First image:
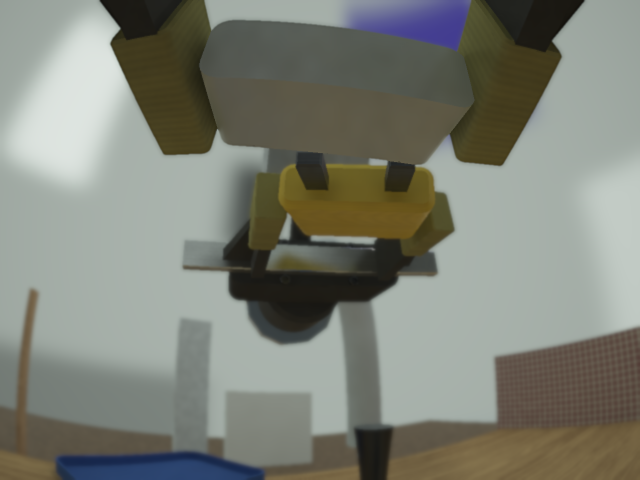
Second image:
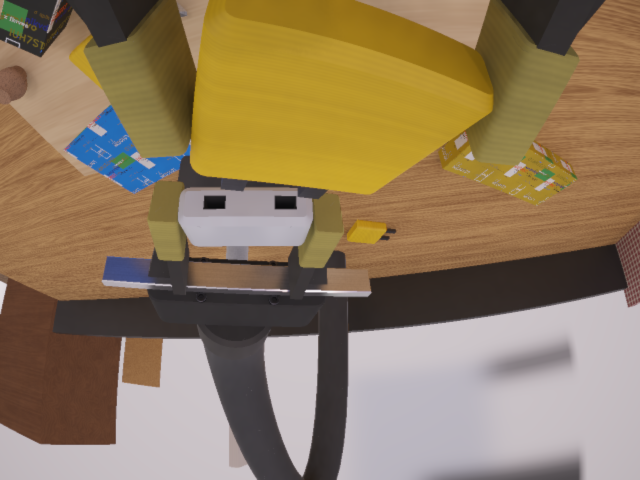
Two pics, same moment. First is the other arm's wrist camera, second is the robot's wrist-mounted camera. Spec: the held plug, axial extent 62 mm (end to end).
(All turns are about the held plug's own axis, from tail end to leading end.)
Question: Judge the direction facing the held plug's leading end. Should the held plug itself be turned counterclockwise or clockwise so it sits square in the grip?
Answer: Counterclockwise
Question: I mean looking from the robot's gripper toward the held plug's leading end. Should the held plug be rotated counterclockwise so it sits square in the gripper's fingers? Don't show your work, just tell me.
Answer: No
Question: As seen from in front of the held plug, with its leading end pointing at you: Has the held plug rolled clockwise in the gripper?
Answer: Yes
